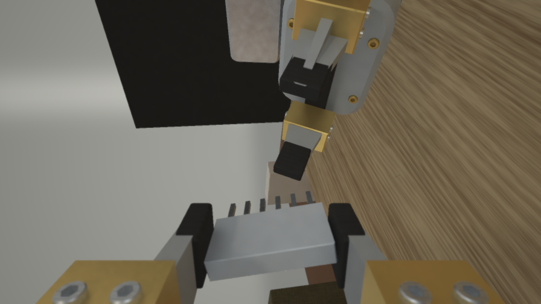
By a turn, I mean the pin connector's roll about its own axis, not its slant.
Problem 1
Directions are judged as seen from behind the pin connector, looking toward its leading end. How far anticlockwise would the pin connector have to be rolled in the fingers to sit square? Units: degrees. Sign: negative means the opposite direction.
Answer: -11

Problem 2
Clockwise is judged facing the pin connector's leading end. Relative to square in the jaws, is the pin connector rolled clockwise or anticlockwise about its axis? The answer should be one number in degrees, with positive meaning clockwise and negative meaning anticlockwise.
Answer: 11

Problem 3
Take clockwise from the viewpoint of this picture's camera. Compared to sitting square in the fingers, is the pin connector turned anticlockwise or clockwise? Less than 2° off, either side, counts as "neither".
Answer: anticlockwise

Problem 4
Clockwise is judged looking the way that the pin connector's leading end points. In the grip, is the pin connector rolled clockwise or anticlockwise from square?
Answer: anticlockwise
